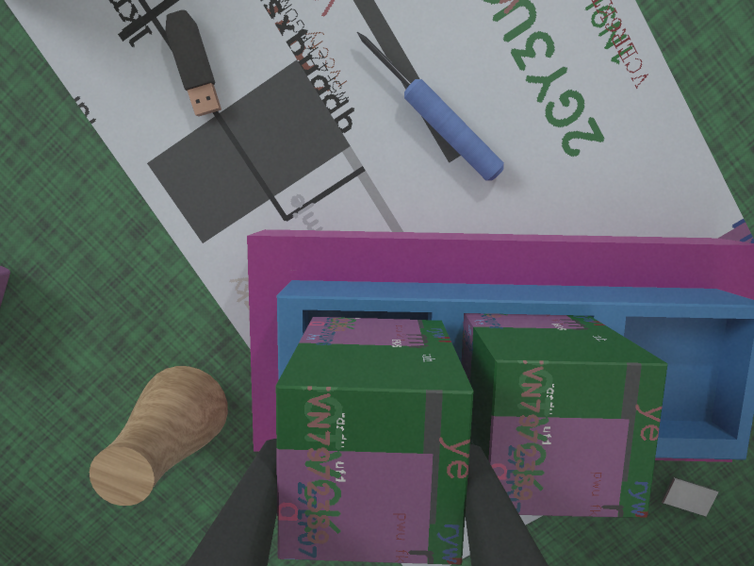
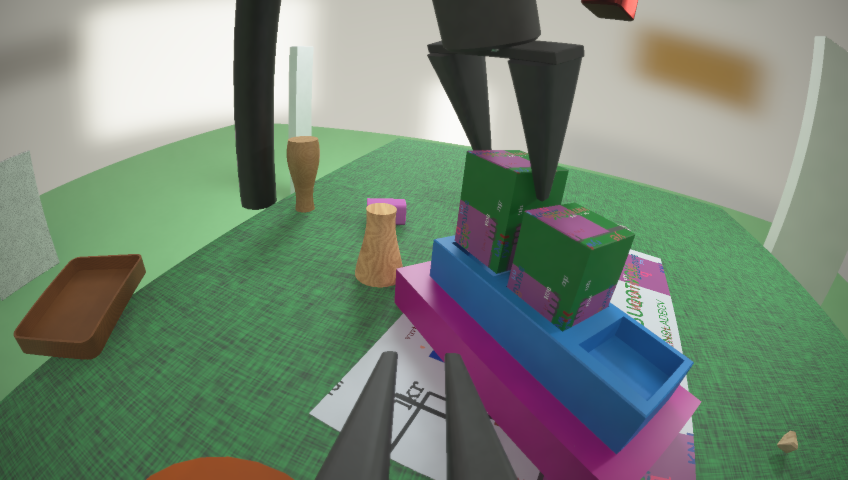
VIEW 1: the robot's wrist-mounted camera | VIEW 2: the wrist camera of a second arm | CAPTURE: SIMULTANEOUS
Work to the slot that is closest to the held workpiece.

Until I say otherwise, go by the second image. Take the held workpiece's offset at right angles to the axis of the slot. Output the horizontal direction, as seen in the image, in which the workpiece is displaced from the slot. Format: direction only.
right
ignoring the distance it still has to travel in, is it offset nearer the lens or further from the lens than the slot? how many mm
nearer the lens, 3 mm
